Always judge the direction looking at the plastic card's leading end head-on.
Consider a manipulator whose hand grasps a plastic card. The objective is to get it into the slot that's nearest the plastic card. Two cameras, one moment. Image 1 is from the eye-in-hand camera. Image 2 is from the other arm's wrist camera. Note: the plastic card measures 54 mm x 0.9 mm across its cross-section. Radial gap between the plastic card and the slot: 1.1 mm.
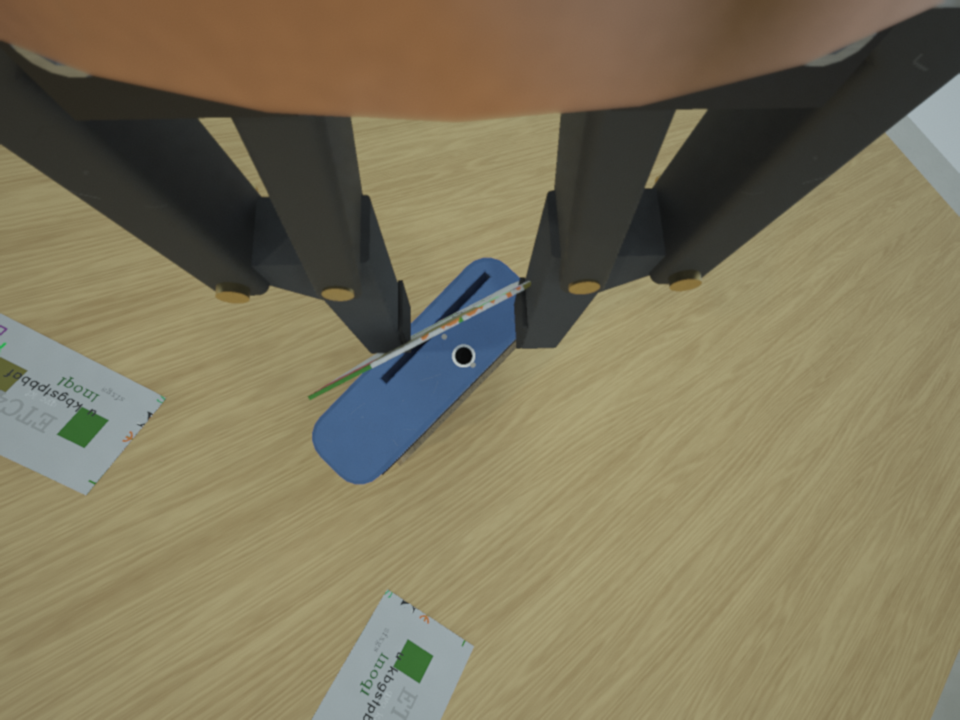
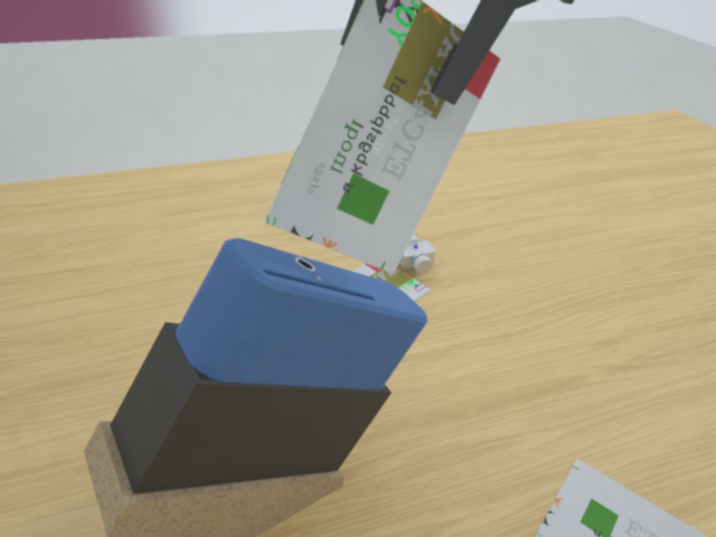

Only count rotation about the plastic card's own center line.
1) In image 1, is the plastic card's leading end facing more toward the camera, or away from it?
Away
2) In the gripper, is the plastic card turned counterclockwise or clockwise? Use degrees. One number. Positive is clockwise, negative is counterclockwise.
26
